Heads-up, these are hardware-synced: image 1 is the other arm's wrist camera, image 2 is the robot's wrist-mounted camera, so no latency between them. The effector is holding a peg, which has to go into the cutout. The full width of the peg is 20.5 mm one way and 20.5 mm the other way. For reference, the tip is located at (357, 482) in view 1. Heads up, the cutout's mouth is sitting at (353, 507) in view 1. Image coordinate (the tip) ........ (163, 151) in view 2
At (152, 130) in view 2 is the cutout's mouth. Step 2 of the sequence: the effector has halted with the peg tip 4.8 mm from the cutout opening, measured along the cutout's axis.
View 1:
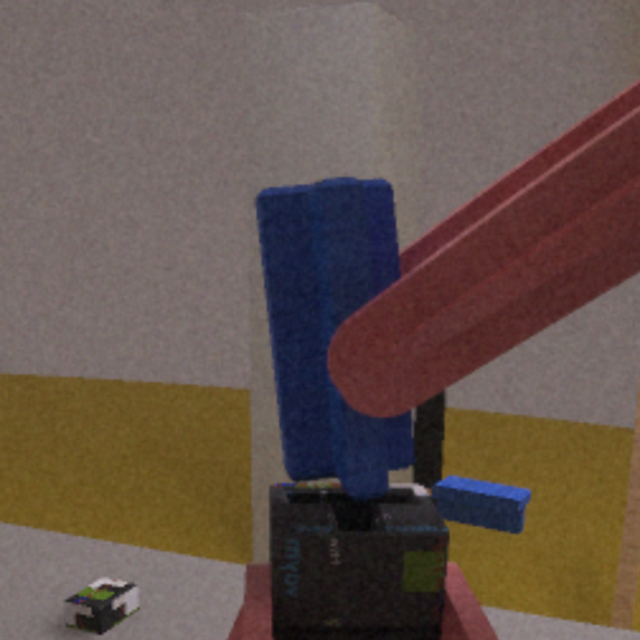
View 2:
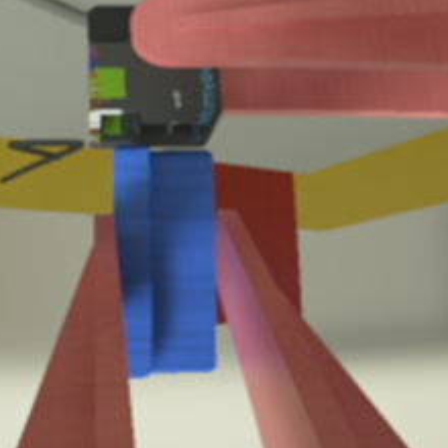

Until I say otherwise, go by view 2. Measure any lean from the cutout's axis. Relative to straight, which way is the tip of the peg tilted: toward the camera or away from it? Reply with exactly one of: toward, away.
toward
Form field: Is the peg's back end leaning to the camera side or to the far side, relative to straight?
The back end leans 6° to the far side.
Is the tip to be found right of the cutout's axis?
yes
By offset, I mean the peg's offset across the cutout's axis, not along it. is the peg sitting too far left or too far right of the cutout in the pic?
too far right
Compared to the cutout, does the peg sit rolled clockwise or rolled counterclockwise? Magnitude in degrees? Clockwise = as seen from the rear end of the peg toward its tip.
5° counterclockwise
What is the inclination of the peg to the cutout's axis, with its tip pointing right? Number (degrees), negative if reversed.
1
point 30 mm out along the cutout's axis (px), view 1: (359, 321)
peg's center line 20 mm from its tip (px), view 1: (346, 356)
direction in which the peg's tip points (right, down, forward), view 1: [0.11, 0.93, 0.34]
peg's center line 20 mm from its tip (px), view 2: (165, 245)
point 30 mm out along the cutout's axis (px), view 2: (157, 269)
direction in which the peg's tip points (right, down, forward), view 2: [-0.01, -1.00, 0.09]
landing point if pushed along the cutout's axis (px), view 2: (162, 130)
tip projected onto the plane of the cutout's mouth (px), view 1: (356, 511)
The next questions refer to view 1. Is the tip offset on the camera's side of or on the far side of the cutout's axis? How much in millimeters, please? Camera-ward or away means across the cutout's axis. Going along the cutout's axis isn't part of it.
2 mm to the camera's side
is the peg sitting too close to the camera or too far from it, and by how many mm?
too close to the camera, 2 mm
